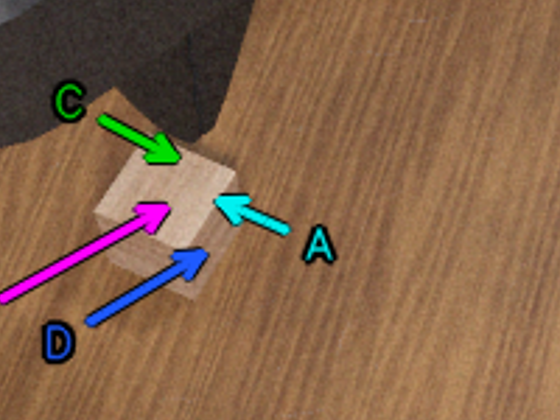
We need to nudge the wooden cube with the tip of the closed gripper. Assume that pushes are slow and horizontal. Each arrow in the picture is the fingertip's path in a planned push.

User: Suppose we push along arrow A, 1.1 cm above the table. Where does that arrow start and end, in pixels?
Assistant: From (285, 229) to (221, 201)

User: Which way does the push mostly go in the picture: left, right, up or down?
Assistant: left

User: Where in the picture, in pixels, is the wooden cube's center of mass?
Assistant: (171, 217)

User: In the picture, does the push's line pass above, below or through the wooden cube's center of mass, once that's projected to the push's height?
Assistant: Above it

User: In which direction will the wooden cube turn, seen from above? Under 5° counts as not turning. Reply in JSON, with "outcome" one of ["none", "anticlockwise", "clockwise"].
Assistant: {"outcome": "anticlockwise"}
